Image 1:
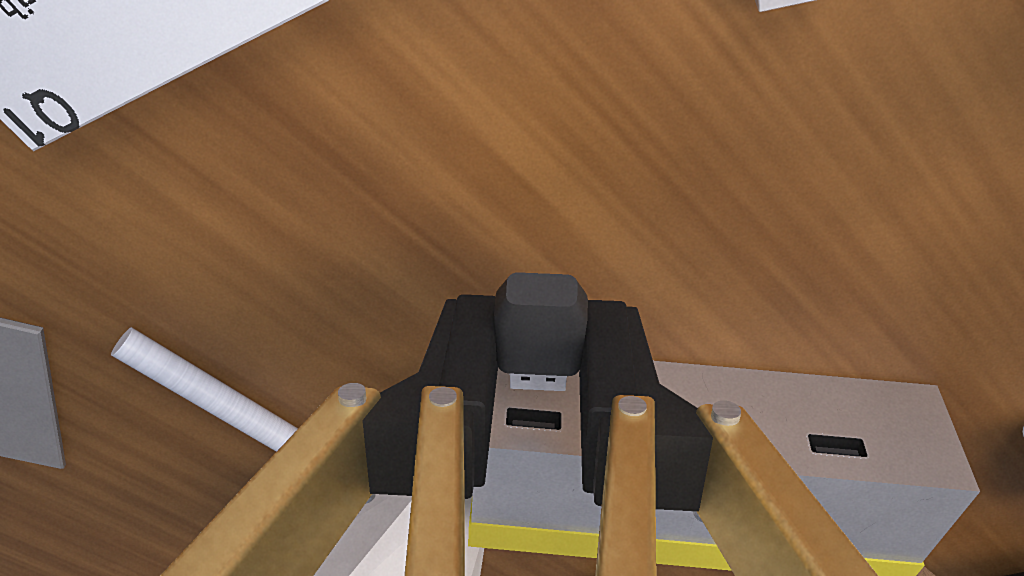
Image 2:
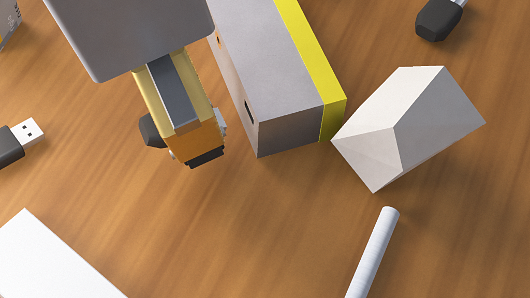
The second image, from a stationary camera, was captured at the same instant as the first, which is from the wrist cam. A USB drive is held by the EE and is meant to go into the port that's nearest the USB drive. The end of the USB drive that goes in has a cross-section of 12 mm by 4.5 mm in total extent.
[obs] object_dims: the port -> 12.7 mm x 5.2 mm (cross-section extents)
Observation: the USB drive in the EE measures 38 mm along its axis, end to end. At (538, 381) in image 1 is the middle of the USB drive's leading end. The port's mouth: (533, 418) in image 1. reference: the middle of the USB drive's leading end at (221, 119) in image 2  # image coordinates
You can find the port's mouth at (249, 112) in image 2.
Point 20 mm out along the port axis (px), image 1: (541, 360)
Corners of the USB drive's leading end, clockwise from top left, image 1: (511, 370), (565, 372), (565, 391), (509, 389)
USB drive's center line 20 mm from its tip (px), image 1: (539, 337)
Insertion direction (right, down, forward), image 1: [-0.05, 0.72, 0.69]
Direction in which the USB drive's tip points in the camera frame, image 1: [0.02, 0.52, 0.86]
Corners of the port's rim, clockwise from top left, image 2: (244, 98), (253, 119), (253, 126), (244, 105)
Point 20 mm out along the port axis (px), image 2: (208, 123)
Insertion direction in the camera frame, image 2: [0.94, -0.26, 0.21]
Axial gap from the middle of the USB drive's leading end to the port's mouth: 13.5 mm
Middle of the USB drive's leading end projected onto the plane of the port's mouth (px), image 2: (249, 112)
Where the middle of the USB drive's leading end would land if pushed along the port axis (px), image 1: (533, 419)
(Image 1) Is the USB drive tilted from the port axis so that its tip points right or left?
Right
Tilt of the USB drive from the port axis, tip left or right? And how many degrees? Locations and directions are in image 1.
2° right
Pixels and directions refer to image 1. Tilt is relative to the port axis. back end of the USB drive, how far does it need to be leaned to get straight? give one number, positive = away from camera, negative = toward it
+15°
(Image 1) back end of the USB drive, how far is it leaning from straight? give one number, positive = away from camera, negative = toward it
-15°
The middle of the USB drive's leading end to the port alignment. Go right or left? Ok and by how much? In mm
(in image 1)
0.1 mm right
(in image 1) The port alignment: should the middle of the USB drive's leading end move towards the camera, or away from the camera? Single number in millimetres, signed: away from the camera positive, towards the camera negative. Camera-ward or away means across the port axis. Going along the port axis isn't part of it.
+0.1
